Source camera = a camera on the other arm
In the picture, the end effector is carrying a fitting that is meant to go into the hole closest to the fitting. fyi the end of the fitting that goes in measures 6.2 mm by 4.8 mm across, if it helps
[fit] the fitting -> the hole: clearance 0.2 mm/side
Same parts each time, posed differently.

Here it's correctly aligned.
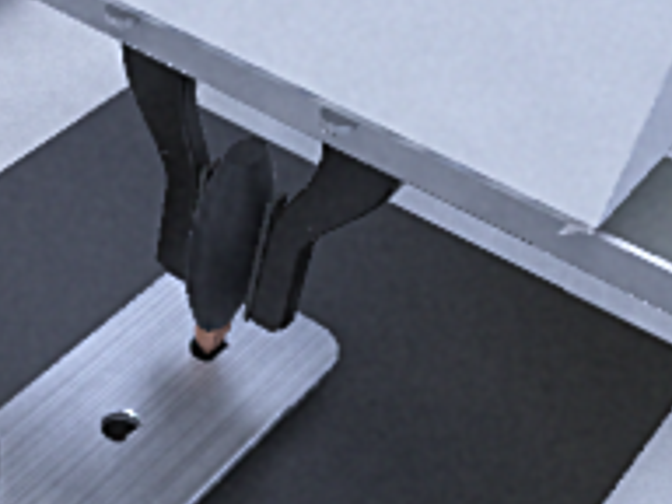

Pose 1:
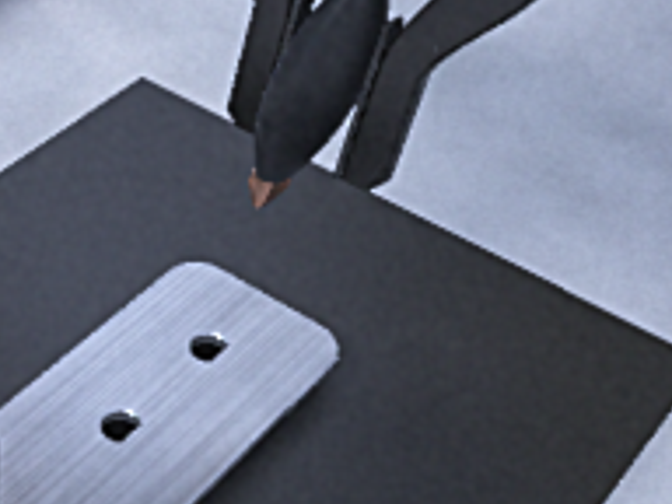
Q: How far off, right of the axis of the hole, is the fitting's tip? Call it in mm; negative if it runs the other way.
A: 3.3
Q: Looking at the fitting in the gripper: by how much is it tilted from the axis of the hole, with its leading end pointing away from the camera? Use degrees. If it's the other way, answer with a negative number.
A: 4
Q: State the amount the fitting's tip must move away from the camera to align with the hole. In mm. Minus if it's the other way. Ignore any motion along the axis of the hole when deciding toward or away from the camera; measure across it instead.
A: -4.0
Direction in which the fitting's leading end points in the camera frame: [-0.20, 0.56, 0.80]
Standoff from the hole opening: 28.4 mm

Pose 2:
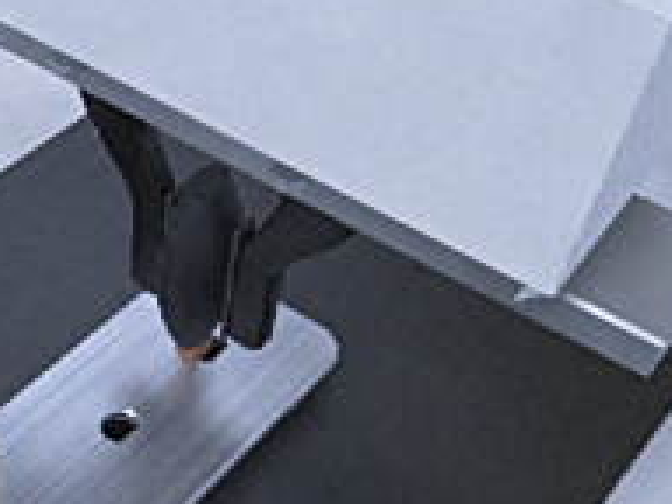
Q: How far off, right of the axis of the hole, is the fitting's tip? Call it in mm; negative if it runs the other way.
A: -2.3
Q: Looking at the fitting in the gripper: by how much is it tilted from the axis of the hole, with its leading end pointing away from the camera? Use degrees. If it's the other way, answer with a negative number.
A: 6
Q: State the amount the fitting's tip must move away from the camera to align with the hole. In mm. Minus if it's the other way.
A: 3.9
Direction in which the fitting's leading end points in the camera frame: [0.04, 0.59, 0.81]
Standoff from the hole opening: 0.3 mm

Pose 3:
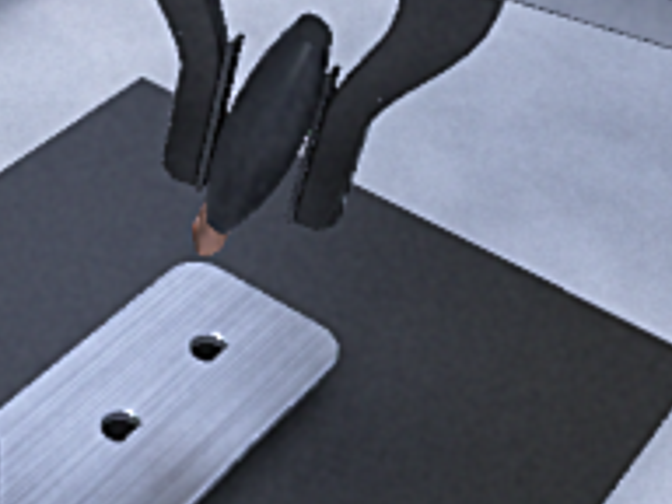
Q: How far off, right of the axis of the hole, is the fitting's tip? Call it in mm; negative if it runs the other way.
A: -3.8
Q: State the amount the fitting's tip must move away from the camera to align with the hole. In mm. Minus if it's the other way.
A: 2.1
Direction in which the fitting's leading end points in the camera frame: [-0.27, 0.62, 0.74]
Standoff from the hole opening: 22.4 mm

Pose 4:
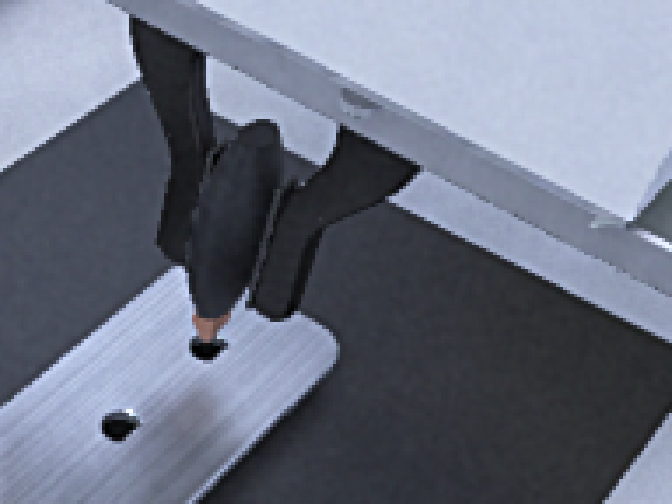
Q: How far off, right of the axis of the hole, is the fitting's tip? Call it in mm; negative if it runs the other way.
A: -0.6
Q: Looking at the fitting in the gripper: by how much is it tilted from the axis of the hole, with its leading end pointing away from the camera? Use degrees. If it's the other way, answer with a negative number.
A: 0
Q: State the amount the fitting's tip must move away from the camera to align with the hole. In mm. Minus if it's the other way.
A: 3.6
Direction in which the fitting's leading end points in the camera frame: [-0.07, 0.65, 0.76]
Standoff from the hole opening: 6.0 mm

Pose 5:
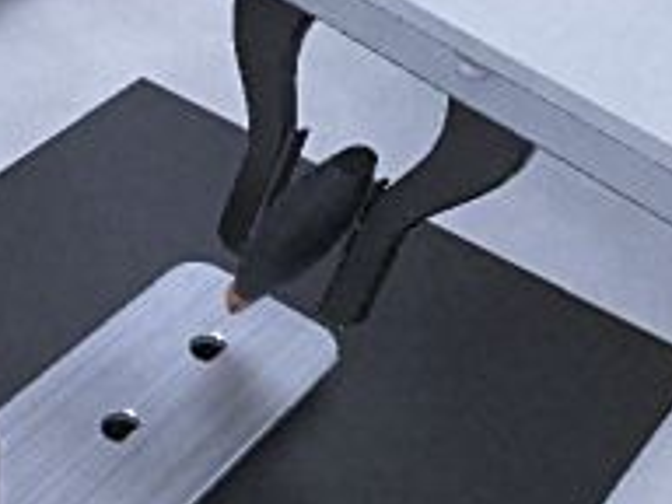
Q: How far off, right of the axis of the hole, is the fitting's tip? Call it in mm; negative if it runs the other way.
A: 2.7
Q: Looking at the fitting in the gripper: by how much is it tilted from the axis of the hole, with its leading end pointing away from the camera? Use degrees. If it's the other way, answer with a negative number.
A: 10
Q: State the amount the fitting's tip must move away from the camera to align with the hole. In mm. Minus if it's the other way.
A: -5.2
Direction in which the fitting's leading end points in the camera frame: [-0.31, 0.44, 0.84]
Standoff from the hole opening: 5.0 mm

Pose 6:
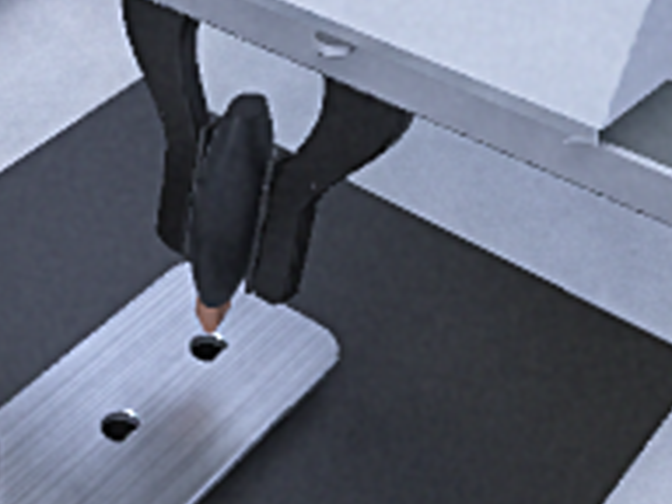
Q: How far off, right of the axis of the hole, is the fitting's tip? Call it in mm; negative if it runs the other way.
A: -0.3
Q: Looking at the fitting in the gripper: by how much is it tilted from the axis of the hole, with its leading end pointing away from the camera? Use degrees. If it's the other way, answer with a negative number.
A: -5
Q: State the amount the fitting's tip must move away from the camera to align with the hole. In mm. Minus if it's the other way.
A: 3.7
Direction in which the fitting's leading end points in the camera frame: [-0.04, 0.73, 0.68]
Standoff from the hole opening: 8.0 mm
